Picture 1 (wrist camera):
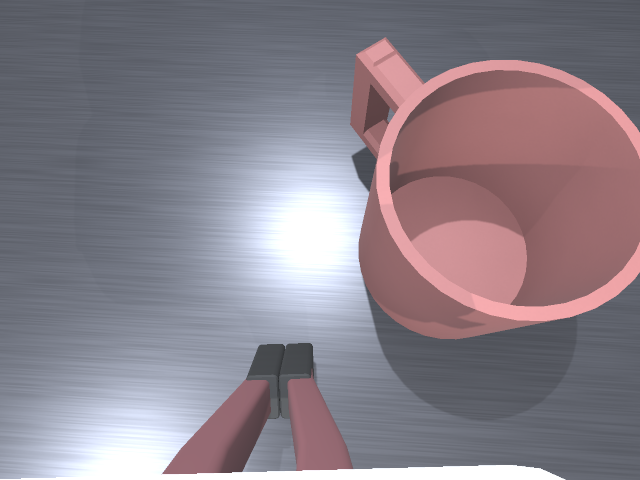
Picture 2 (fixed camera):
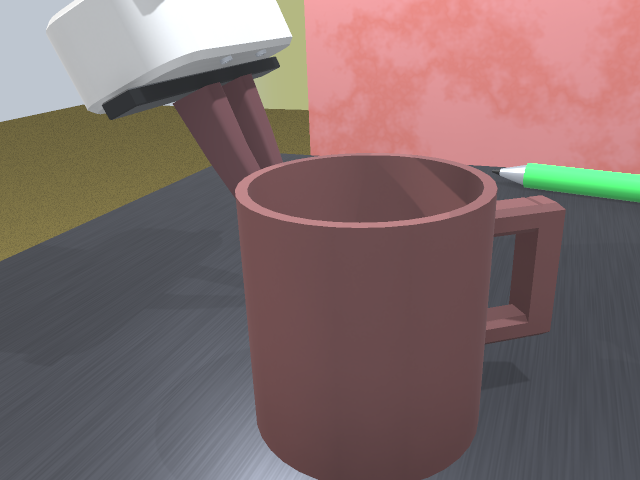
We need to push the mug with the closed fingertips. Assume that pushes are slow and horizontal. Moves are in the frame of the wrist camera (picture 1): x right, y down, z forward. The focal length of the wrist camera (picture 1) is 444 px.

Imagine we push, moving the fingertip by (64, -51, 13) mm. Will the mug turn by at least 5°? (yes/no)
no
